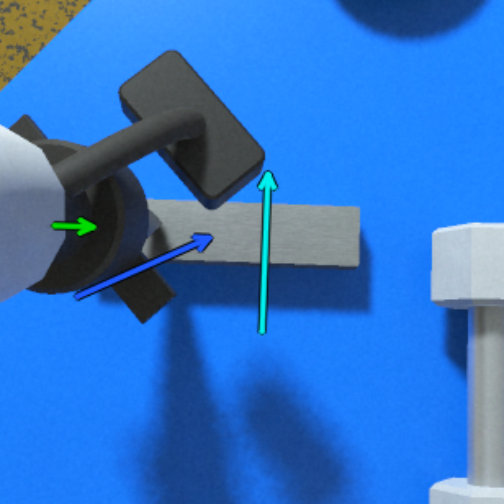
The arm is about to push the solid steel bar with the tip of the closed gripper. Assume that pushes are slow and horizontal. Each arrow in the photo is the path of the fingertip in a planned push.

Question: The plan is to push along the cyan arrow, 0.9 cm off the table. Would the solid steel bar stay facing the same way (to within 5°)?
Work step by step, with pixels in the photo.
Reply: The push goes from (262, 331) to (268, 174).
In the photo, it goes mostly up.
The center of mass is at (222, 234).
The push's line passes right of the center of mass.
Pushing up, right of the center of mass, turns it counterclockwise.
Answer: No
